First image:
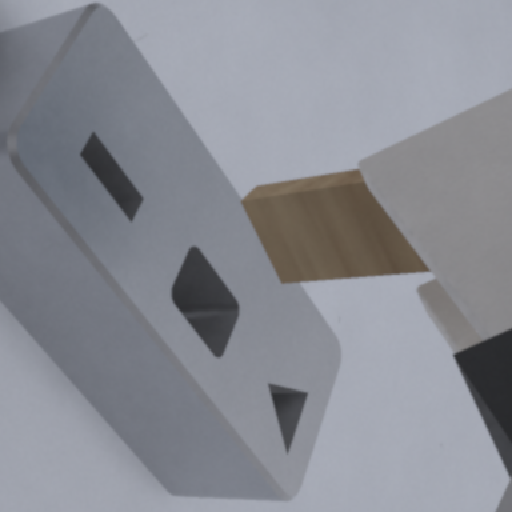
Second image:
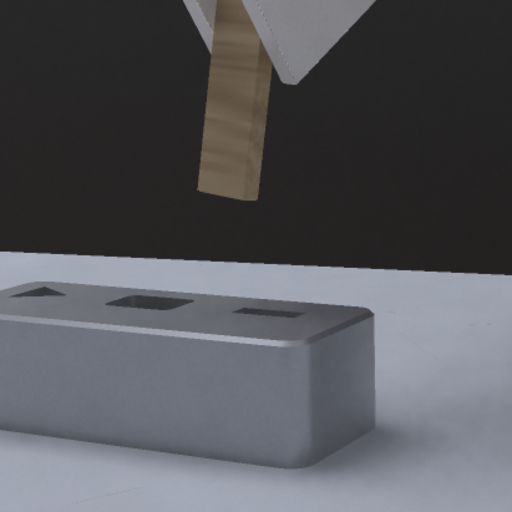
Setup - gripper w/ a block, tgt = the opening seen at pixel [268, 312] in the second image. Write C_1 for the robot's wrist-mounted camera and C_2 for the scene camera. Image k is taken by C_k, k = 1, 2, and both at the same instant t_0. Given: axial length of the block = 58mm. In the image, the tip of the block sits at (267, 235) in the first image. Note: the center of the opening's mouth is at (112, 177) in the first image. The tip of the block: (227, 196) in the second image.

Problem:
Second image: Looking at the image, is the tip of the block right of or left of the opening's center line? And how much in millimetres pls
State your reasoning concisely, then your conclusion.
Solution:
Tip at (227, 196), opening at (268, 312)
Gap along the axis ≈ 23.8 mm
Pushed straight in, it lands at (231, 304)
Its miss has a component of 37.2 px left
Scale that way ≈ 4.65 px/mm
Offset = 37.2 / 4.65 = 8.0 mm
Final answer: left, 8.0 mm
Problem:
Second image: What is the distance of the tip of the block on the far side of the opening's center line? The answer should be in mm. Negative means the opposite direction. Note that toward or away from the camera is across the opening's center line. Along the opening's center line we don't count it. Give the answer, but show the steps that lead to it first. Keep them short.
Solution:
The second image: tip at (227, 196), opening at (268, 312)
The first image: tip at (267, 235), opening at (112, 177)
Let g be the gap along the axis, d the offset away from the second image's camera, and s the offset to the right in the second image
s ≈ -8.0 mm
In the second image it looks 25.3 mm out along the axis: 0.98 g + 0.2 d = 25.3
In the first image it looks 12.5 mm across the axis (down is positive): 0.93 d - 0.36 s = 12.5
Solving: g = 23.7 mm, d = 10.3 mm
Final answer: 10.3
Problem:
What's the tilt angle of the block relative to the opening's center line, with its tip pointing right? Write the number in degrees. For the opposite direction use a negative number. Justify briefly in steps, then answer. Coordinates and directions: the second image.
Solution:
Tip at (227, 196)
30 mm back along its center line: (242, 54)
If it were straight, that would be at (221, 53)
The difference has a component of 20.1 px right
At about 4.75 px/mm, that's 20.1 / 4.75 = 4.2 mm
Its rear end leans asin(4.2 / 30) = 8° that way, so its tip points left
Final answer: -8
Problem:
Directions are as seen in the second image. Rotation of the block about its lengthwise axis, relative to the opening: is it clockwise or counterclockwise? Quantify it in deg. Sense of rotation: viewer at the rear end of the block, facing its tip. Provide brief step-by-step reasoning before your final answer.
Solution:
Across its tip, its midline runs from (219, 195) to (234, 196)
Matched to the opening, that would run from (221, 196) to (232, 195)
So it's rolled about 16° clockwise
Final answer: clockwise, 16 degrees
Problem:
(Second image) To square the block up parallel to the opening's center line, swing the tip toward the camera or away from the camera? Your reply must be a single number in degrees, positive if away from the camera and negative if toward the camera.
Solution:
3
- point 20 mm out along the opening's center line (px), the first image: (216, 158)
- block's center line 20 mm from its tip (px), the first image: (380, 221)
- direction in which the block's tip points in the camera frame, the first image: [-0.65, 0.14, 0.75]
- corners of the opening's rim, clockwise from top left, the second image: (230, 312), (243, 307), (306, 313), (294, 318)
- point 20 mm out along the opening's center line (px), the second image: (265, 219)
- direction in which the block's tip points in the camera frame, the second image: [-0.12, 0.98, 0.18]
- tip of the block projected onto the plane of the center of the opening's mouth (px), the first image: (141, 251)
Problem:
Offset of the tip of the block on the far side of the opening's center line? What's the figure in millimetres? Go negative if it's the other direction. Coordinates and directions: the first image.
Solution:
4.3
